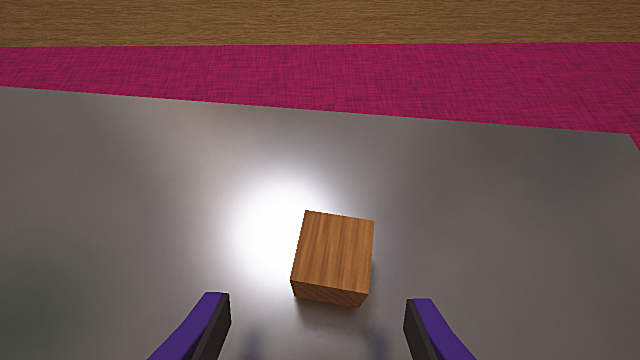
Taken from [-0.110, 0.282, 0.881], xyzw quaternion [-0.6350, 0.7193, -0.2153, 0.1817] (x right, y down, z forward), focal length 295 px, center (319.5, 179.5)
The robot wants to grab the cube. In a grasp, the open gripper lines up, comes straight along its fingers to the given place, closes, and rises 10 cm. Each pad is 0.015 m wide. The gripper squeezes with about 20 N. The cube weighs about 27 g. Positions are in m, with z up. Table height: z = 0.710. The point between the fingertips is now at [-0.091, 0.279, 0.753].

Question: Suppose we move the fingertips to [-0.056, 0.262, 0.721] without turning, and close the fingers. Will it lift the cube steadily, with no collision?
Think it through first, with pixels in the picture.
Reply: Open fingertips: [277, 246] and [402, 250]
Their height above the table: 0.011 m
Way in: clear.
The fingers overlap it by 0.037 m from their tips.
Width at the pads: 0.036 m
Once gripped, the pads press on it head-on.
Weight: about 27 g
Center of mass: [332, 260]
The pads can hold that.
Answer: Yes.
